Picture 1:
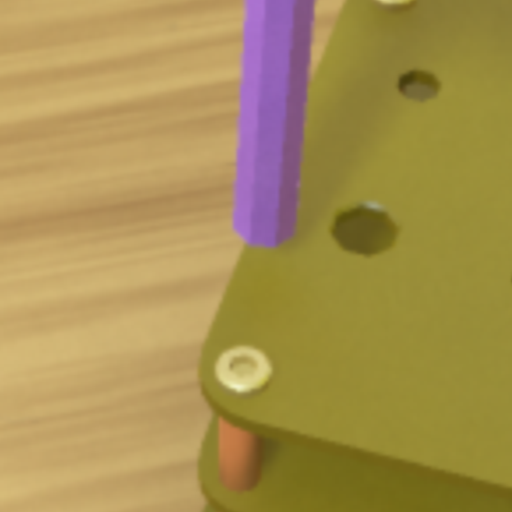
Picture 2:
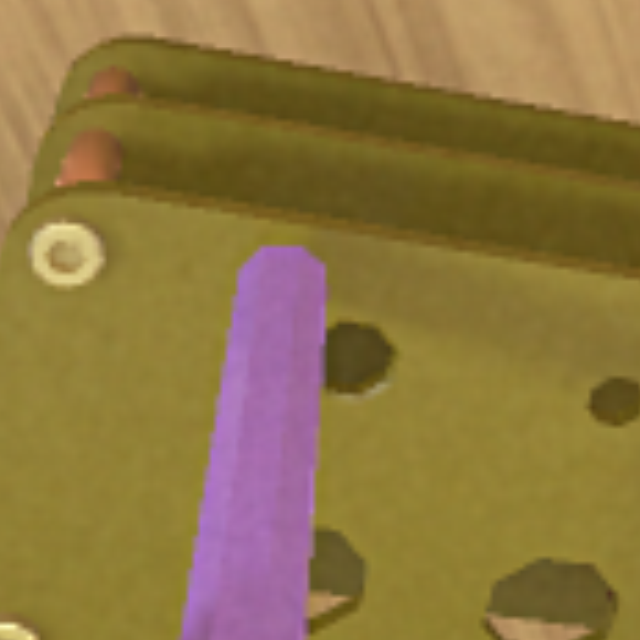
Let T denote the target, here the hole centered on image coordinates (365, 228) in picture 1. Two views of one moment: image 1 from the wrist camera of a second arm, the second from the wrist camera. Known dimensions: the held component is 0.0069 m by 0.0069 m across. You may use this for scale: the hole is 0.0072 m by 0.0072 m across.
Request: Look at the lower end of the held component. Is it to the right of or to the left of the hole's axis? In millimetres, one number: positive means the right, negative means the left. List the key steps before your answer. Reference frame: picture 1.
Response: Tip at (264, 224), hole at (365, 228)
Gap along the axis ≈ 5.1 mm
Pushed straight in, it lands at (263, 255)
Its miss has a component of 100.0 px to the left
Scale that way ≈ 8.83 px/mm
Offset = 100.0 / 8.83 = 11.3 mm
Answer: -11.3

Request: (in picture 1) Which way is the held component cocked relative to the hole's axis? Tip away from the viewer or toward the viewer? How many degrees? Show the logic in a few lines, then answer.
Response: Tip at (264, 224)
30 mm back along its center line: (278, 34)
If it were straight, that would be at (273, 25)
The difference has a component of 7.8 px toward the viewer
At about 6.93 px/mm, that's 7.8 / 6.93 = 1.1 mm
Its rear end leans asin(1.1 / 30) = 2° that way, so its tip points away from the viewer
Answer: 2 deg away

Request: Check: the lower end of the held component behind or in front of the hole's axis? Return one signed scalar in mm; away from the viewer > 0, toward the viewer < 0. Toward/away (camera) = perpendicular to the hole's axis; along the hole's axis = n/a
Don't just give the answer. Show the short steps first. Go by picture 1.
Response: Picture 1: tip at (264, 224), hole at (365, 228)
Picture 2: tip at (284, 280), hole at (350, 361)
Let g be the gap along the axis, d the offset away from picture 1's camera, and s the offset to the right in picture 1
s ≈ -11.3 mm
In picture 1 it looks -0.6 mm out along the axis: 0.67 g + 0.74 d + 0.02 s = -0.6
In picture 2 it looks -5.1 mm across the axis (right is positive): 1.0 d + 0.01 s = -5.1
Solving: g = 4.9 mm, d = -5.0 mm
Answer: -5.0

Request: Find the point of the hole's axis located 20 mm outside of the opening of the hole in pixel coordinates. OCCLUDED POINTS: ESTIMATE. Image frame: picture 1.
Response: (376, 103)

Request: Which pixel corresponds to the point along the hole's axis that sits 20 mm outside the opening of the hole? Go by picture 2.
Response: (354, 508)

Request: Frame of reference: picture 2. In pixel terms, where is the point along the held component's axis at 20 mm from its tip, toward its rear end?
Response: (267, 431)

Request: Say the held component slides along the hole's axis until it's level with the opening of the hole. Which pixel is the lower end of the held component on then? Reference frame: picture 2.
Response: (285, 249)
